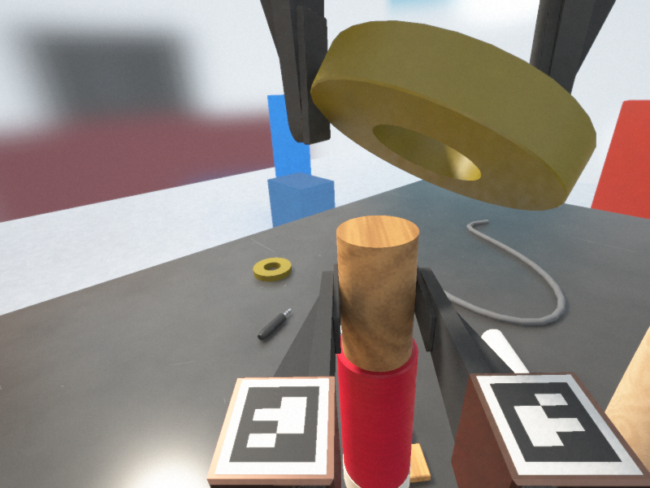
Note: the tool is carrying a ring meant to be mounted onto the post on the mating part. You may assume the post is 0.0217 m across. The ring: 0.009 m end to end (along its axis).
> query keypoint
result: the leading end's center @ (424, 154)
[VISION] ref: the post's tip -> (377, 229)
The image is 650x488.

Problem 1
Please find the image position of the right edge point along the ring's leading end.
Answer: (550, 210)

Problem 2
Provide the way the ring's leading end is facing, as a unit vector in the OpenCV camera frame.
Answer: [-0.44, 0.89, 0.11]

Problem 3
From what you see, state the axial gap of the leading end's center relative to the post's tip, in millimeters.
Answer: 22.0 mm

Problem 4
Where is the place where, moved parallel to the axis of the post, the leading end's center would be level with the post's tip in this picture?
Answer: (418, 254)

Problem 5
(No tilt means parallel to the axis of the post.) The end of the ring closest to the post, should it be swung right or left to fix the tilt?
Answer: It should be swung right.

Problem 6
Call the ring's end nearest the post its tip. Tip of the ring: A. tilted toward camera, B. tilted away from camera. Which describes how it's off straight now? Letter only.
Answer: A

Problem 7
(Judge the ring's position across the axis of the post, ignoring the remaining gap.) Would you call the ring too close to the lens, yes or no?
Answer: Yes

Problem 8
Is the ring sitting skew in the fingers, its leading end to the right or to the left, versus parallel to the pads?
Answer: Left

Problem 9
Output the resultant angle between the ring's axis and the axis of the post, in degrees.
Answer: 35°
